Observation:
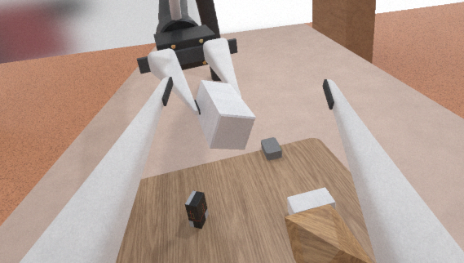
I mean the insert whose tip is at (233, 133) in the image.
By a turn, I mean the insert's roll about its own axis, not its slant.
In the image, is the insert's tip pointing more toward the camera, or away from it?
toward

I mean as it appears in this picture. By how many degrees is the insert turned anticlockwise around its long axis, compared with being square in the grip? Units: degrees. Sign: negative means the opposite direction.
-23.0

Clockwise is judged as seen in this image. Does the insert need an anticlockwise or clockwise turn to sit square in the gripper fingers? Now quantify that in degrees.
anticlockwise, 23.0°

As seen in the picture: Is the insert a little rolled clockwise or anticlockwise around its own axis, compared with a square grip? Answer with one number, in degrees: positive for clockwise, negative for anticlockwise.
23.0
